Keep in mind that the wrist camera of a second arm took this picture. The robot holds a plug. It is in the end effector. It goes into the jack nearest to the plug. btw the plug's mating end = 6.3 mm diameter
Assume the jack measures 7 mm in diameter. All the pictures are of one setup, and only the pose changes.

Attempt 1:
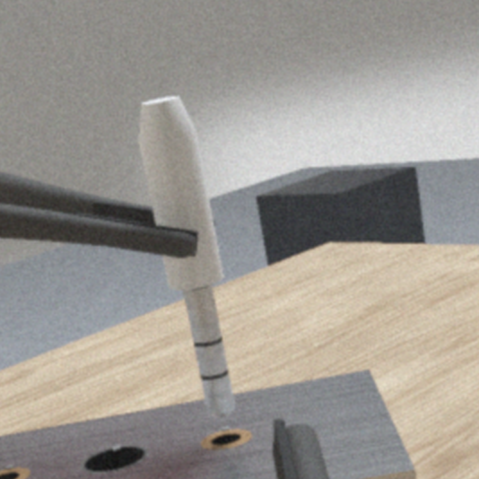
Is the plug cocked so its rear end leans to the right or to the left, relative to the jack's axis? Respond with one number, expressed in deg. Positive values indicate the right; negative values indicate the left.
0
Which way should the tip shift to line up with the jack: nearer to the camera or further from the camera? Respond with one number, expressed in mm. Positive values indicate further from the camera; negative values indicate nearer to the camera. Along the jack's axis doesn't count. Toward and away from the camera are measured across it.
0.0
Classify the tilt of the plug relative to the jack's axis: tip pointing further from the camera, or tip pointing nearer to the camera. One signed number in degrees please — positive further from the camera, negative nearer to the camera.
0
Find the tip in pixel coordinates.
[222, 413]
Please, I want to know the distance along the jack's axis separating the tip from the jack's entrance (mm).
6.2

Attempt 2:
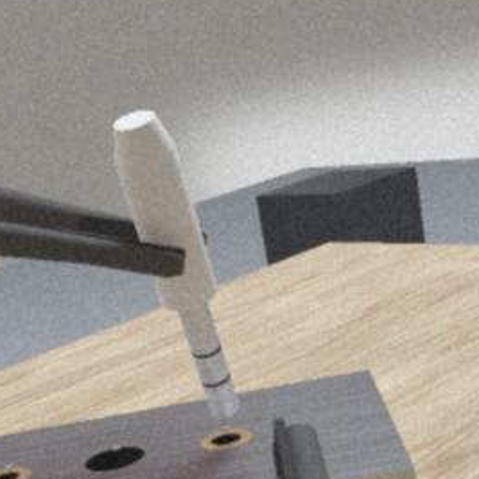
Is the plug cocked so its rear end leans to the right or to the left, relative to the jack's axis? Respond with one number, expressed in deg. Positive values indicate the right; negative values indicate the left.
-5
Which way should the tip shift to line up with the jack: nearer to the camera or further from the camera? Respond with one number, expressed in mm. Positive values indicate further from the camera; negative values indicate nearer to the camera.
4.1
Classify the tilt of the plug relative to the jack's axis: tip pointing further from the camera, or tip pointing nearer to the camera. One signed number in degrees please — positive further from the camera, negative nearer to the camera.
16
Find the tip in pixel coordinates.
[226, 411]
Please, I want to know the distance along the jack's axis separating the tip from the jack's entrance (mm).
7.8

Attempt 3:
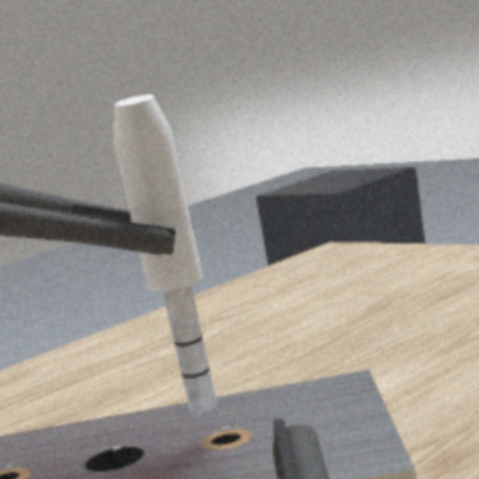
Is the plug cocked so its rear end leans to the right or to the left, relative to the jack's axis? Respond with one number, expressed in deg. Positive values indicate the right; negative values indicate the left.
-1
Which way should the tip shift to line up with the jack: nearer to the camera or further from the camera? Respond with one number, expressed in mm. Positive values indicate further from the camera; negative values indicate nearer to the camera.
-0.8
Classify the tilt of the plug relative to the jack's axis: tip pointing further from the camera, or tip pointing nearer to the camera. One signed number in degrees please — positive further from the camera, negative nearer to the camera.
5
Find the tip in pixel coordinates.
[204, 409]
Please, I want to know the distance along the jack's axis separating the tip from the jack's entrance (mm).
7.7

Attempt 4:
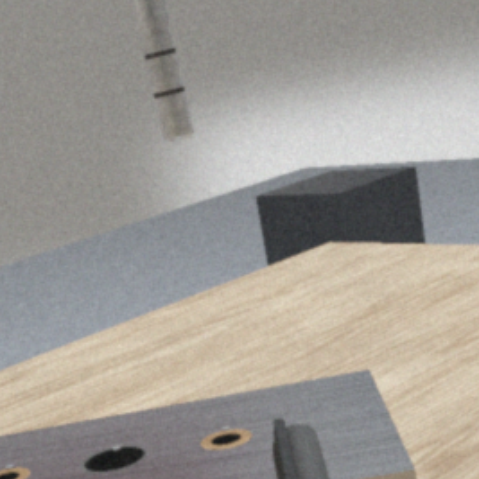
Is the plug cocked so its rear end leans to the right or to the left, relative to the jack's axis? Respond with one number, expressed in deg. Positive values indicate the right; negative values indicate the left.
-2
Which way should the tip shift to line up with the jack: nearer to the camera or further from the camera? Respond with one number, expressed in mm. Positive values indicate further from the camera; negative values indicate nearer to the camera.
-0.3
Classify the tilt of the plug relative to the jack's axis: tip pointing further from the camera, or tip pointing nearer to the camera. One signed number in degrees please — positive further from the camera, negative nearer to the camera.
0
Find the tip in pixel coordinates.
[179, 139]
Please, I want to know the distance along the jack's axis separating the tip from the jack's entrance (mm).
65.7
